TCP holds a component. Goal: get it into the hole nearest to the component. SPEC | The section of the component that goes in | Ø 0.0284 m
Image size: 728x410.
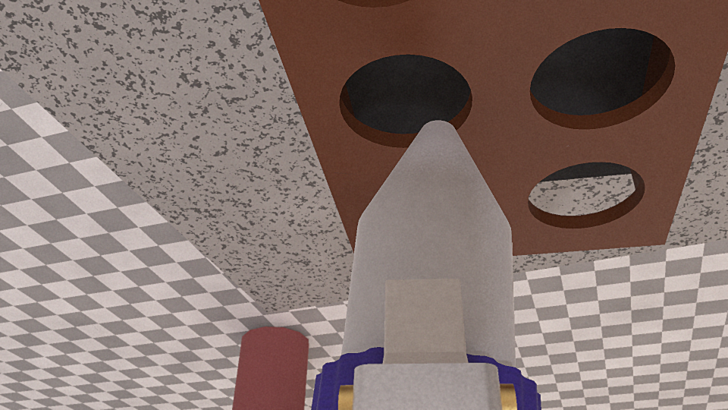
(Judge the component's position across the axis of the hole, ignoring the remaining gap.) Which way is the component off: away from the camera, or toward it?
toward

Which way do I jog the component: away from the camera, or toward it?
away

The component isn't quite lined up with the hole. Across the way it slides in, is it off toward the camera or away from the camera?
toward

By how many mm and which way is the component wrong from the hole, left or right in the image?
6.8 mm right

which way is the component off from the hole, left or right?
right

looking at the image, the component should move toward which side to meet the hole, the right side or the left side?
the left side

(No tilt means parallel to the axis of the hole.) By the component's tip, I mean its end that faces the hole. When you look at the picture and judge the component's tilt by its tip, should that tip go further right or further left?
The tip should go further left.
